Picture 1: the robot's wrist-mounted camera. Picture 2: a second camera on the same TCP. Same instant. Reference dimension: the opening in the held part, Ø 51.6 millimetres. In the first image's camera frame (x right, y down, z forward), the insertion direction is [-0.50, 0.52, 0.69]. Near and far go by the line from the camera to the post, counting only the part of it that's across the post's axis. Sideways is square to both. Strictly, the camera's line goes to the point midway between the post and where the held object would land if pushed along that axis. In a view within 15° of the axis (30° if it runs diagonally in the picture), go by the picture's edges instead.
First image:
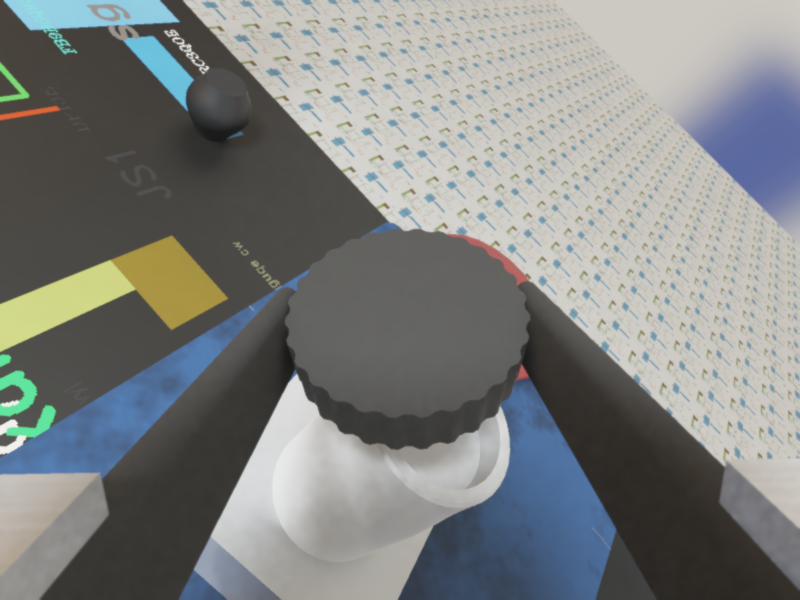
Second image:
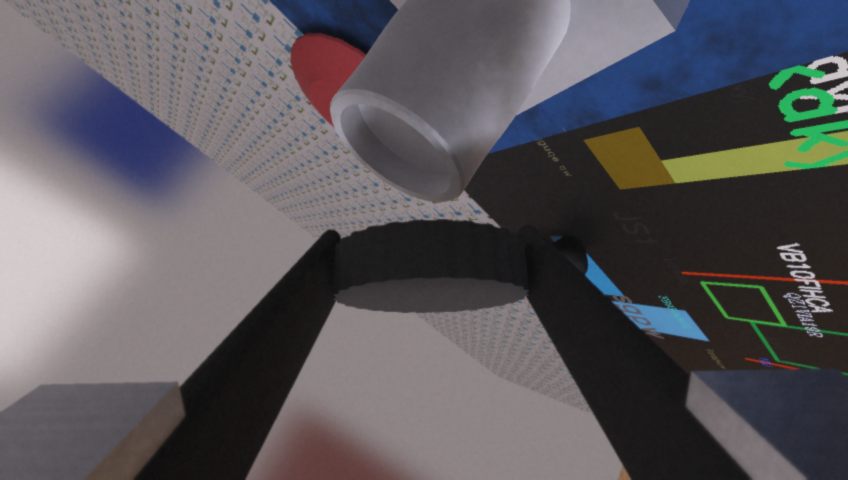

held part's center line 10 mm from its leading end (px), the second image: (430, 283)
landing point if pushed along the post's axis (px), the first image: (369, 379)
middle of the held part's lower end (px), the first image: (407, 345)
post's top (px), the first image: (445, 418)
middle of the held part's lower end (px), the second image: (429, 251)

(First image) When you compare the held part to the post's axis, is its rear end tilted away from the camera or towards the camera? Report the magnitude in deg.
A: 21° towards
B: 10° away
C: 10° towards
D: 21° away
A
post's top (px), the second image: (394, 154)

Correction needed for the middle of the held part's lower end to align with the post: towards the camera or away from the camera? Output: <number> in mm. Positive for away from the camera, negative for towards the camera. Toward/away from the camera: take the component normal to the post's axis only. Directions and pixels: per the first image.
14

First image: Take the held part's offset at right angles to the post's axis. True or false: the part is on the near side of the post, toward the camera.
True
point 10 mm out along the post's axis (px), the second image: (377, 177)
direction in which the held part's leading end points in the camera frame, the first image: [0.03, 0.66, 0.75]

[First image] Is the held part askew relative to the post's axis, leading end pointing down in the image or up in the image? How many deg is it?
down, 24°

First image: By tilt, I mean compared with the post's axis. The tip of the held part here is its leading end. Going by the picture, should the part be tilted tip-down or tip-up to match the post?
tip-up
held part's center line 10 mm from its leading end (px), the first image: (407, 320)
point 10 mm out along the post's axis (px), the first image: (464, 405)
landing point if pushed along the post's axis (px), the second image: (462, 198)

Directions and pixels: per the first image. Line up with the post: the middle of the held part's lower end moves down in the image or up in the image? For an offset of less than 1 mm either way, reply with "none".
down
